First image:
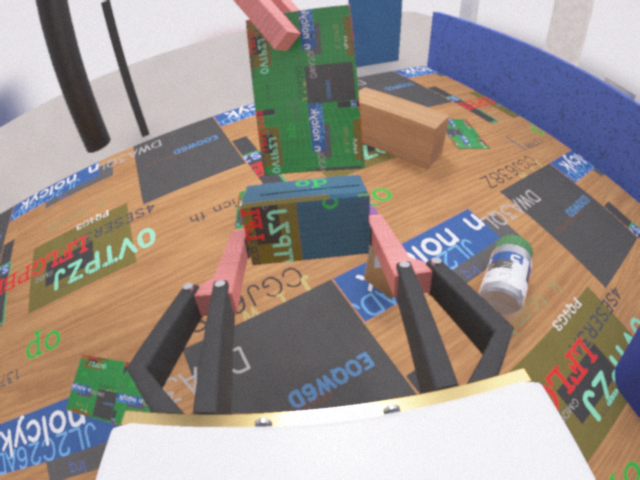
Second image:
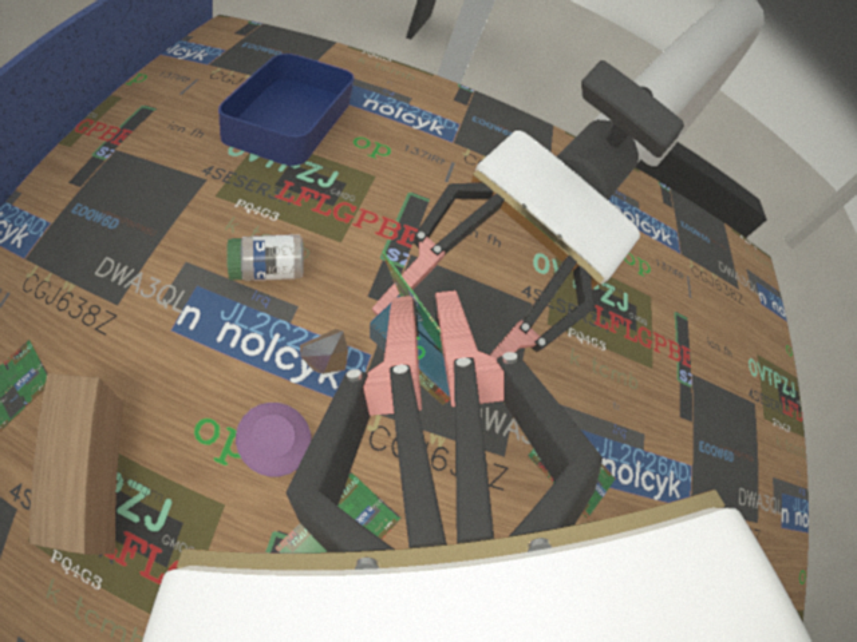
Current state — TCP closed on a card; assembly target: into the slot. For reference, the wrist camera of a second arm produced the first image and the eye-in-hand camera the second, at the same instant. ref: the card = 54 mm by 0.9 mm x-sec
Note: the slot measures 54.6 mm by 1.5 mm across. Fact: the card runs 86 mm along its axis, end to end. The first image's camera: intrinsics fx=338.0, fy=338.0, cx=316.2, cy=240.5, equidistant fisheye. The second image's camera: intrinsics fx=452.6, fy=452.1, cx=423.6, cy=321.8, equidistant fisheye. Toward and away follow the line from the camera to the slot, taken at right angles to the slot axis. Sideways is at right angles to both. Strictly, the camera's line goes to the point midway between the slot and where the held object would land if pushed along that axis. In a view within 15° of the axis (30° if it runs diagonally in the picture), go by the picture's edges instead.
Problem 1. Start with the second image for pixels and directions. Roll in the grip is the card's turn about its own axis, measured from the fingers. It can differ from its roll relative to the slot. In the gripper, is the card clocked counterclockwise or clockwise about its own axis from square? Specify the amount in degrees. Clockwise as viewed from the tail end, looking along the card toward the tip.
counterclockwise, 29 deg
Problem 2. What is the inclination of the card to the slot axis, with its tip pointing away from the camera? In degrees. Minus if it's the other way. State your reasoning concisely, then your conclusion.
If it were straight, the card would be seen about 17° from end-on
It's seen about 6° from end-on
Its tail end leans 17 - 6 = 11° toward the camera, so its tip points away from the camera
Final answer: 11
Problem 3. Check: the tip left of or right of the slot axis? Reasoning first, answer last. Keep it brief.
Tip at (425, 328), slot at (425, 337)
Gap along the axis ≈ 10.7 mm
Pushed straight in, it lands at (423, 332)
Its miss has a component of 3.3 px left
Scale that way ≈ 1.64 px/mm
Offset = 3.3 / 1.64 = 2.0 mm
Final answer: left
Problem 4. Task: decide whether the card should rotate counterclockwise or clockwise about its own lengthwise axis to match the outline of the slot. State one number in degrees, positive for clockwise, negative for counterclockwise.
-12
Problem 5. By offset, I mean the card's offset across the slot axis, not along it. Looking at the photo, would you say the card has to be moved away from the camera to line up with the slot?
No
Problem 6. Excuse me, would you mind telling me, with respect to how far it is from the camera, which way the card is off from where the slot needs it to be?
Too far from the camera
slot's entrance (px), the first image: (309, 189)
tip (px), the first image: (312, 171)
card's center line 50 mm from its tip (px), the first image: (303, 76)
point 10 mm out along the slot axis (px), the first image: (308, 172)
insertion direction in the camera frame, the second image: [-0.11, 0.28, 0.95]
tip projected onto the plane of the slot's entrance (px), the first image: (314, 190)
